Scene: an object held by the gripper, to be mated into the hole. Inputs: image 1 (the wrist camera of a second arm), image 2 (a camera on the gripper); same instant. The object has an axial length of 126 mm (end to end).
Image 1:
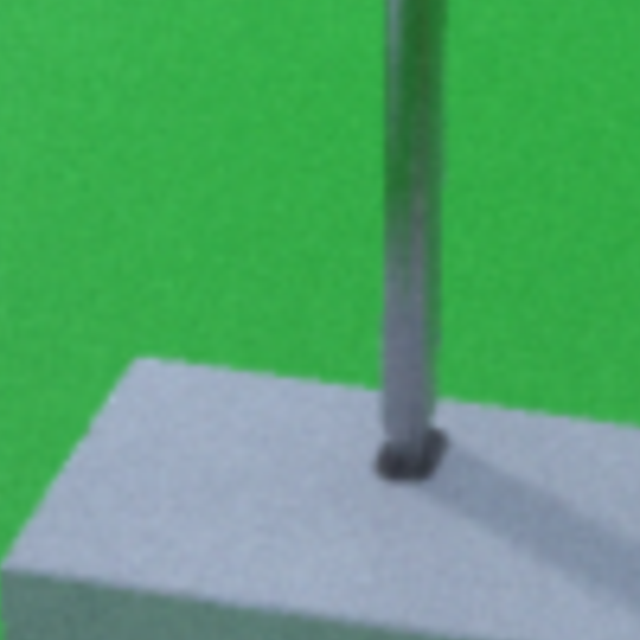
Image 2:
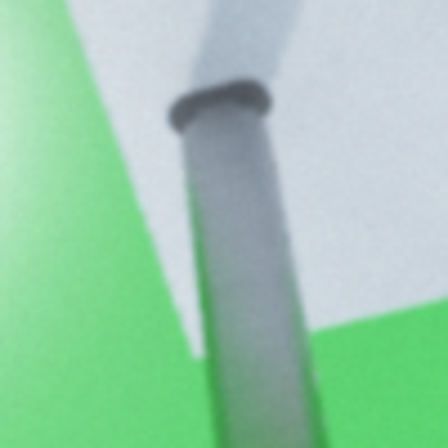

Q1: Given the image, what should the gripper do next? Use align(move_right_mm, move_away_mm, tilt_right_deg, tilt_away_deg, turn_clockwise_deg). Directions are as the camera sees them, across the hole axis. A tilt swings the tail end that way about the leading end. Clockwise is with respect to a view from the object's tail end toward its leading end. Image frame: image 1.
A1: align(0.2, 0.0, 0, 0, 0)
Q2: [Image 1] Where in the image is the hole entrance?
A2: (411, 453)
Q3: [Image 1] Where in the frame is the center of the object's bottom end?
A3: (409, 449)
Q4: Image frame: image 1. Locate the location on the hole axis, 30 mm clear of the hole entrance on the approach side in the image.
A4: (416, 134)
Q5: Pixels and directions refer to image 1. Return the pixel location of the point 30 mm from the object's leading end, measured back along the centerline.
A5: (414, 129)
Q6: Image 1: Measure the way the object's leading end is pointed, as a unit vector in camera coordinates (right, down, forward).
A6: [-0.02, 0.79, 0.62]
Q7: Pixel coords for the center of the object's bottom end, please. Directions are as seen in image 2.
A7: (221, 113)
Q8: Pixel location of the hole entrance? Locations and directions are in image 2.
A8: (219, 109)
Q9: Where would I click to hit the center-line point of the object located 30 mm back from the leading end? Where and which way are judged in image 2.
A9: (255, 336)
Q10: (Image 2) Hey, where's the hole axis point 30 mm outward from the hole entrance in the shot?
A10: (252, 331)
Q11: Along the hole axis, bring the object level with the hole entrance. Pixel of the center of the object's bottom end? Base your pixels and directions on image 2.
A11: (220, 110)
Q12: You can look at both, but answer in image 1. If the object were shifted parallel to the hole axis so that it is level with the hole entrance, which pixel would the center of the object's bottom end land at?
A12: (409, 454)
